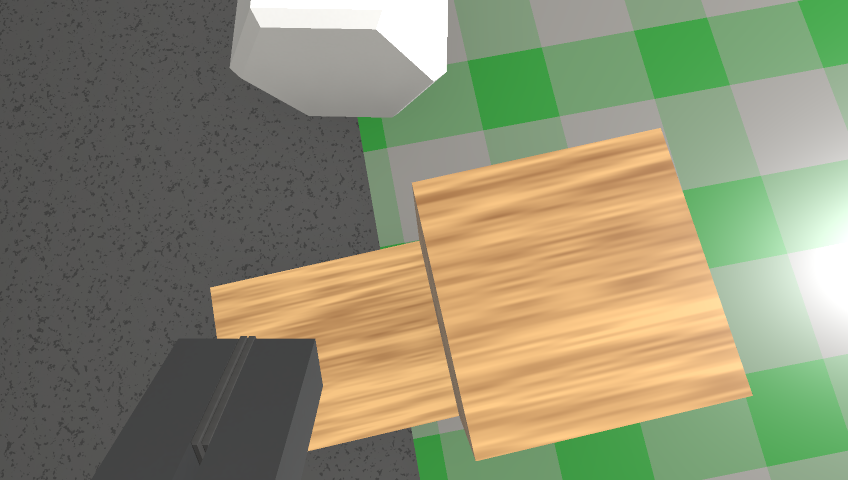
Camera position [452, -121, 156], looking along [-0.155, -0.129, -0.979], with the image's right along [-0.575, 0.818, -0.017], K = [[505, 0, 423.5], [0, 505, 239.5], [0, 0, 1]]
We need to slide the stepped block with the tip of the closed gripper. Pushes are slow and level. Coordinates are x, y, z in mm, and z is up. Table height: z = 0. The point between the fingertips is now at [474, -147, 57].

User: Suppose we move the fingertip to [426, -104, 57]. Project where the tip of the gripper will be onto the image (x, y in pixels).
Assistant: [579, 284]

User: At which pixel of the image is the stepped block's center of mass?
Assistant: [495, 309]

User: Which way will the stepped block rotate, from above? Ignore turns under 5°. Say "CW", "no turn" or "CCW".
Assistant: no turn

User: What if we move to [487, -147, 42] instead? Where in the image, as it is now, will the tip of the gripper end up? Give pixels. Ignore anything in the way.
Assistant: [239, 409]
